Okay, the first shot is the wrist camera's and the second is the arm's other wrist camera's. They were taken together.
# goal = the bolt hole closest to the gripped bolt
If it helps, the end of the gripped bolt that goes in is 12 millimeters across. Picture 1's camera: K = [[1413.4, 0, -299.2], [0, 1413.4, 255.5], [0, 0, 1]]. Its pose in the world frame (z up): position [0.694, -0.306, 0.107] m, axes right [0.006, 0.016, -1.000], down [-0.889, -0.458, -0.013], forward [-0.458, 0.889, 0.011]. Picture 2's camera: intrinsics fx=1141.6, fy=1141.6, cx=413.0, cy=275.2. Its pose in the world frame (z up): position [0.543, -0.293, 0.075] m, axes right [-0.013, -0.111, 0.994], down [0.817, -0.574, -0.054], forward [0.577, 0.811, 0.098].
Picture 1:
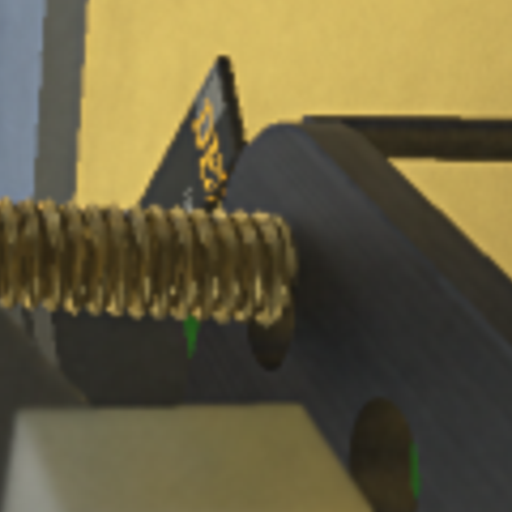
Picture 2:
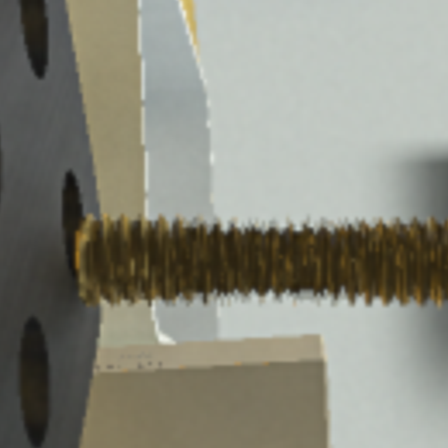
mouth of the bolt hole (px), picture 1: (268, 309)
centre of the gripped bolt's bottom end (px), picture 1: (274, 269)
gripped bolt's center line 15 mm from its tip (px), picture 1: (134, 260)
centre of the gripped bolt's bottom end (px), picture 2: (83, 259)
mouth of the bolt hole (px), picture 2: (73, 224)
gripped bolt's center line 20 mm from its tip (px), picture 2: (246, 261)
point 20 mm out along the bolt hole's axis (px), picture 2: (239, 216)
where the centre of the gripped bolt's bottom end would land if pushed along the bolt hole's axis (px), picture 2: (79, 260)
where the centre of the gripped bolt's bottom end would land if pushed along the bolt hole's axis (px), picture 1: (279, 269)

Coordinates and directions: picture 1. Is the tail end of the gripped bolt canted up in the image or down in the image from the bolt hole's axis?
up

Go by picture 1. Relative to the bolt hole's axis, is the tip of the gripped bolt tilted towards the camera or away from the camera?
away

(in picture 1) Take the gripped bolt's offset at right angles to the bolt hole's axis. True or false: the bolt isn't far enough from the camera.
True
